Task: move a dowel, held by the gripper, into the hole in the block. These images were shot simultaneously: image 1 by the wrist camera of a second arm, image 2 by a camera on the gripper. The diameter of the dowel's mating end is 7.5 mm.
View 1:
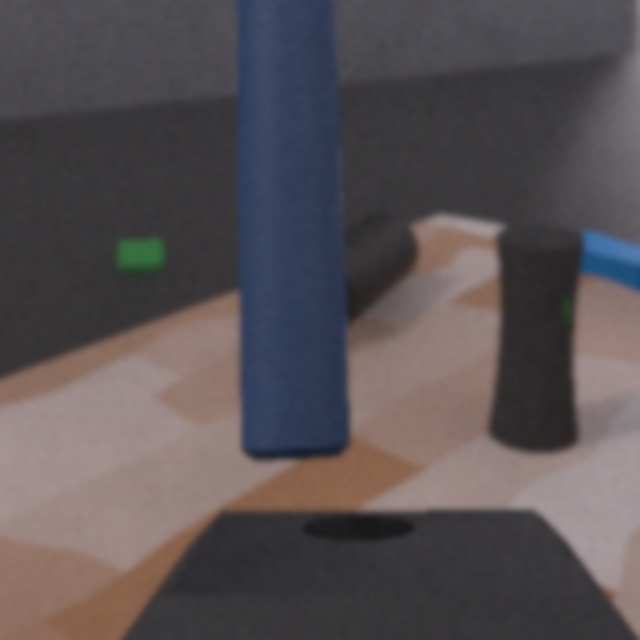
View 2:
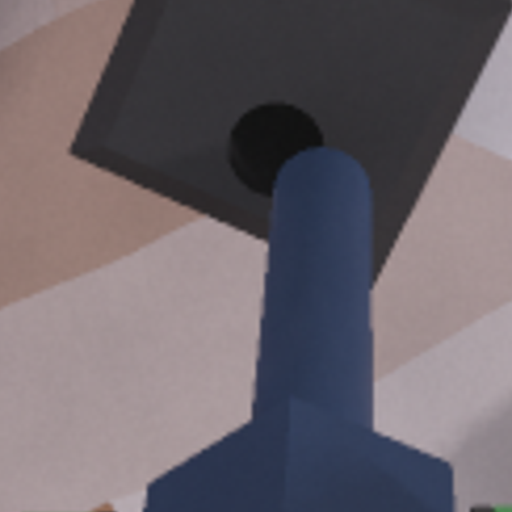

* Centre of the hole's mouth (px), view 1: (358, 527)
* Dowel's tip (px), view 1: (296, 458)
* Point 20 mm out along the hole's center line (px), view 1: (356, 223)
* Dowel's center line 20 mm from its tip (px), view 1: (289, 167)
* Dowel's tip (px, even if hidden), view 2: (322, 189)
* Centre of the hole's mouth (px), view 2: (276, 150)
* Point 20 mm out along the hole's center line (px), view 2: (269, 222)
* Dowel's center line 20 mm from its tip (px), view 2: (317, 300)
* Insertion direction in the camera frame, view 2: [0.03, -0.36, 0.93]
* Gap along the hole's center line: 4.4 mm
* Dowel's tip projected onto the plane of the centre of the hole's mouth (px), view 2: (322, 174)
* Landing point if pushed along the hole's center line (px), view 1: (296, 527)

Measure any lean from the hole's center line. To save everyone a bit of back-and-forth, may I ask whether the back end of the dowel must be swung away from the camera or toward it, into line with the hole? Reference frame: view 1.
Toward

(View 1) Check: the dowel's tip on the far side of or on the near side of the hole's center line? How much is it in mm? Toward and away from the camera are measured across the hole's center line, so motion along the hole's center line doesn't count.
Far side, 0.4 mm

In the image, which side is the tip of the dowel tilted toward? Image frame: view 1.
Right

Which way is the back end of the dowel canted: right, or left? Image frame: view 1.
It's canted left.

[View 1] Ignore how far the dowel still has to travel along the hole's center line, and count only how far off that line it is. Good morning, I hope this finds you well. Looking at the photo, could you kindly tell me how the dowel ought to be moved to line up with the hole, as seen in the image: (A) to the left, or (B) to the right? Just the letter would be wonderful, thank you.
B

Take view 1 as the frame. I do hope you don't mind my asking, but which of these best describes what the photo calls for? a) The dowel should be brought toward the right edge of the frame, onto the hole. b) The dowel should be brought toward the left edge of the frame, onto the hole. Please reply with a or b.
a

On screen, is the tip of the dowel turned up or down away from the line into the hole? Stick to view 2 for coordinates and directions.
up

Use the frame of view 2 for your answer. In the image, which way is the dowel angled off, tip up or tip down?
Tip up
